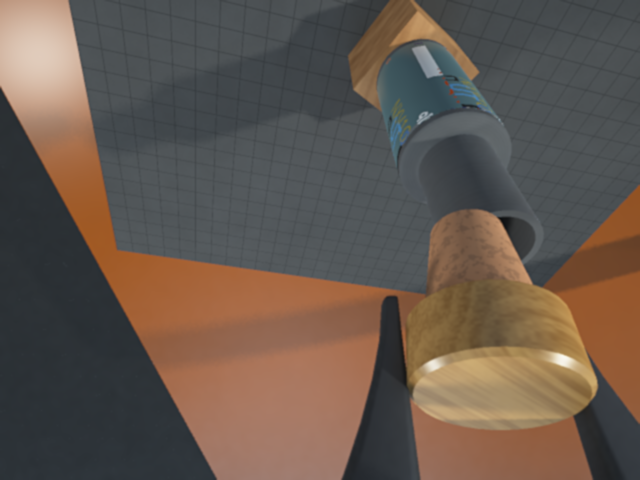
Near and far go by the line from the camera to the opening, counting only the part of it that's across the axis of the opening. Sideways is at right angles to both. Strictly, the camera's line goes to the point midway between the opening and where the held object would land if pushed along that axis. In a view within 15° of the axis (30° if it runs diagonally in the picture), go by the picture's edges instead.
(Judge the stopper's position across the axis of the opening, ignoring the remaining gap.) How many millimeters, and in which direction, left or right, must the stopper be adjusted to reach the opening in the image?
4.8 mm, right

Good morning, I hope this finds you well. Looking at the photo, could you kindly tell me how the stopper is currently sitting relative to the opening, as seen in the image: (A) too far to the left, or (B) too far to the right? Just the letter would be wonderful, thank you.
A

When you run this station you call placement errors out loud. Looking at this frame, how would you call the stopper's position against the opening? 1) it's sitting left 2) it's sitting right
1

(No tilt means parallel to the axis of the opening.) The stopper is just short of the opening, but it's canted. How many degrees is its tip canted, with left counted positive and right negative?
-7°

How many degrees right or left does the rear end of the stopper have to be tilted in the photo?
7° right.

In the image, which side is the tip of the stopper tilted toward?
Right

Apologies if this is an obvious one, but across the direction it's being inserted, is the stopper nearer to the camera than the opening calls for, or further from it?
nearer

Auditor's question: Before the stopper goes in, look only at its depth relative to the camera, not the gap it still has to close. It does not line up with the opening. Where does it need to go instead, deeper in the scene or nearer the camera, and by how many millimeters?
Deeper in the scene, 16.5 mm
